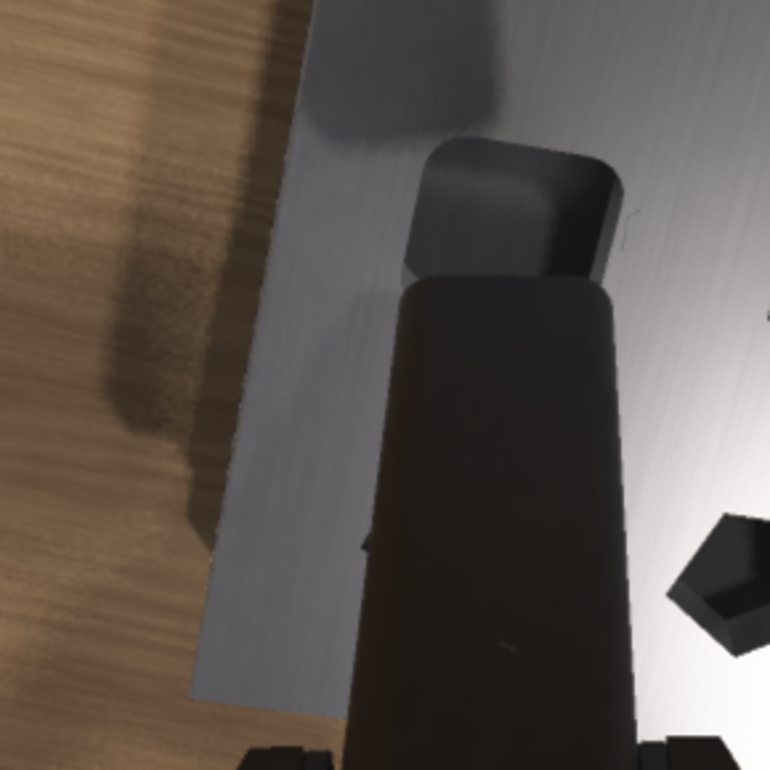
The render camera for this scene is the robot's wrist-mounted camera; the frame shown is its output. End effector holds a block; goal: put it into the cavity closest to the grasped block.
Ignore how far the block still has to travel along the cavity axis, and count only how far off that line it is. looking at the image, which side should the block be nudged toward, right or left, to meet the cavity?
right
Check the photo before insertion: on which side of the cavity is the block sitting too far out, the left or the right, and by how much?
The left, 1.7 mm
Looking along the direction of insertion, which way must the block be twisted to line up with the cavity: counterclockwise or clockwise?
clockwise
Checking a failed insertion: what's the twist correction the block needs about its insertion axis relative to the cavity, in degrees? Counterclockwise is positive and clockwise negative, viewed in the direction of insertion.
-12.6°
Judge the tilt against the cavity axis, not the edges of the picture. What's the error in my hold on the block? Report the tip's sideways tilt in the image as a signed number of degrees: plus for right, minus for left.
4.6°
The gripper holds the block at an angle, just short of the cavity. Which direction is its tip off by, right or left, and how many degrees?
Right, 4.6 degrees
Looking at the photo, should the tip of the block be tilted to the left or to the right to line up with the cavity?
To the left.
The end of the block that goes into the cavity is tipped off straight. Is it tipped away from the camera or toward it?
toward
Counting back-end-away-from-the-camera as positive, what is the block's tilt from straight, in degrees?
6.4 degrees
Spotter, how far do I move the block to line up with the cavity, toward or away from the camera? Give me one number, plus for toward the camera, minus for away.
+1.4 mm
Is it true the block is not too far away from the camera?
No
